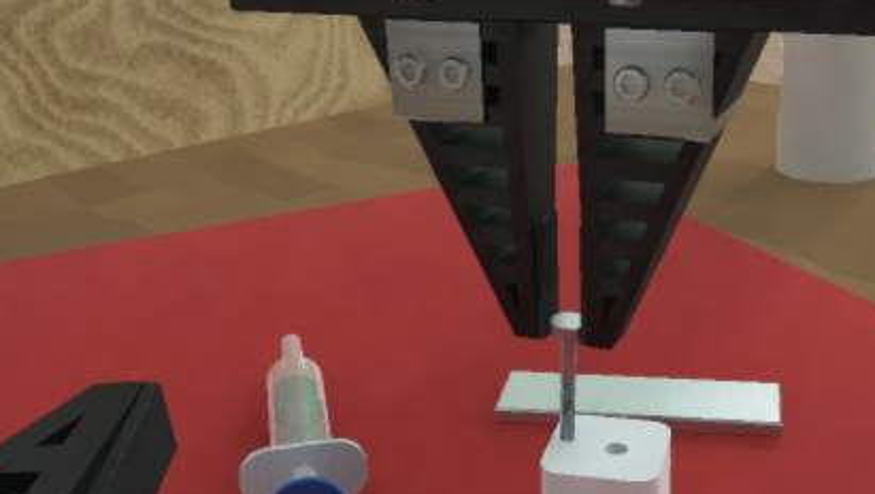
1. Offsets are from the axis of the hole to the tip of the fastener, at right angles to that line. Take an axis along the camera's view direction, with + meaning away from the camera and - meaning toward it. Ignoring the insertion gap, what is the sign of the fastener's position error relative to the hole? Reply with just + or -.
+
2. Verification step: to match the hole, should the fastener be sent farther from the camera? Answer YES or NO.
NO
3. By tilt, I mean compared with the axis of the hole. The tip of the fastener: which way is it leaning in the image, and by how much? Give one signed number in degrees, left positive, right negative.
2°
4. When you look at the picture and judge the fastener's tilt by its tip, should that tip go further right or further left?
The tip should go further right.
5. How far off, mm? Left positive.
9.4 mm
